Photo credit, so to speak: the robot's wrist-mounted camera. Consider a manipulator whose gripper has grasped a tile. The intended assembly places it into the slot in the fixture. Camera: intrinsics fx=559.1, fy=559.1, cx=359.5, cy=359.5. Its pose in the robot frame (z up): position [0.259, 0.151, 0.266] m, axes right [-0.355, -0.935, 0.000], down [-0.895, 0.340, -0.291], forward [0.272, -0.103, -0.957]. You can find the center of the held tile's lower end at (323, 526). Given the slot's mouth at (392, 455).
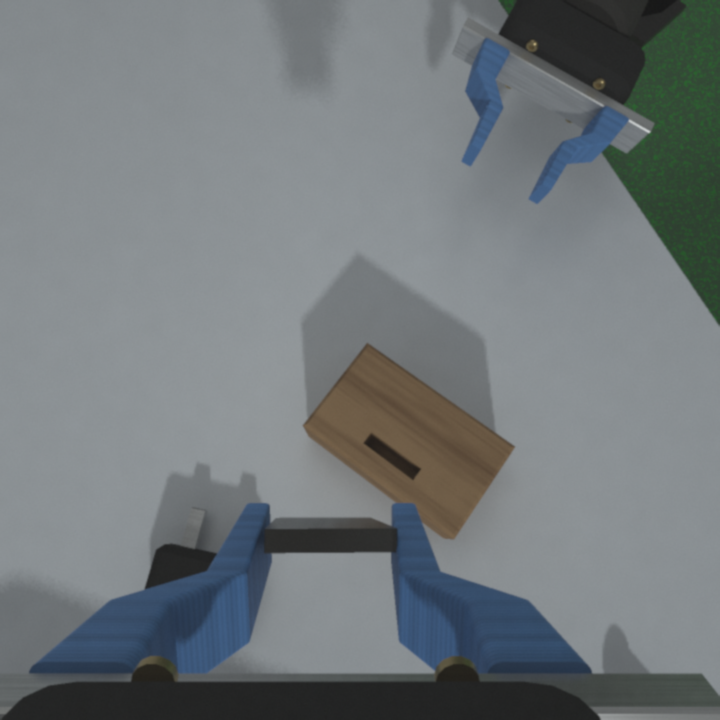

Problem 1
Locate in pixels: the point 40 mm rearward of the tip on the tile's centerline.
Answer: (331, 539)
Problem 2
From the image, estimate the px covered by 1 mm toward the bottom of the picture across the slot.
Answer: 2.4
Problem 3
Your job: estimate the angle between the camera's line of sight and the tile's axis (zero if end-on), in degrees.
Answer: 4 degrees
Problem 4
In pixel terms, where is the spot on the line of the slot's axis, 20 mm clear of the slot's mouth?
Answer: (394, 449)
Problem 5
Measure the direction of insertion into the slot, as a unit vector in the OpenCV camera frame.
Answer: [0.00, 0.29, 0.96]
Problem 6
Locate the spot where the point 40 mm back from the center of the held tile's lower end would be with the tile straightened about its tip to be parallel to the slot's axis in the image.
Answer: (310, 524)
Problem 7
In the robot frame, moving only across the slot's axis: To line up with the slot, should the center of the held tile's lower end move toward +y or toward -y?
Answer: -y
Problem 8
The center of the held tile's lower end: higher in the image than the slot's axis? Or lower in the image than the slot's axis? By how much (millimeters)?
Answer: lower, 28.6 mm
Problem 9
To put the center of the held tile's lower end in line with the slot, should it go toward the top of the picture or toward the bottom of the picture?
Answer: up
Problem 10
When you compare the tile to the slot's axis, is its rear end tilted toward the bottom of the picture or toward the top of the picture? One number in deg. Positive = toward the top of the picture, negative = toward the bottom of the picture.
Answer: -4
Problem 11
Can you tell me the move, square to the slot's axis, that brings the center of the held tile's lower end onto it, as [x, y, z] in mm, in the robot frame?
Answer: [18.7, -31.2, 0.0]
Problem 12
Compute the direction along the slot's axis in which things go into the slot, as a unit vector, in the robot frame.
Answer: [0.00, 0.00, -1.00]
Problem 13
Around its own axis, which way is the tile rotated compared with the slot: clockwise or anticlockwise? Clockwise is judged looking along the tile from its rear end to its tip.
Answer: anticlockwise
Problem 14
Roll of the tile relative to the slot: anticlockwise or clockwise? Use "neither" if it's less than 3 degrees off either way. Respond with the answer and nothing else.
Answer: anticlockwise
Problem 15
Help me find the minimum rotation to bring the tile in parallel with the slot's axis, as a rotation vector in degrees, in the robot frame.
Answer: [-4, 6, 0]
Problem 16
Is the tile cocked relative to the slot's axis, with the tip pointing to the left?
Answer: yes
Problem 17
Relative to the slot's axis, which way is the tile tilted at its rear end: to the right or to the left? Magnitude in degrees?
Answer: right, 6 degrees
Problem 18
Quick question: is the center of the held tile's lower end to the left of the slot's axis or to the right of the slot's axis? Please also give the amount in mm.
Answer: left, 22.5 mm
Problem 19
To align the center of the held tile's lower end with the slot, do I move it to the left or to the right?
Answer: right
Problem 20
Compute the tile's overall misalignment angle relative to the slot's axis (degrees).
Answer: 7 degrees
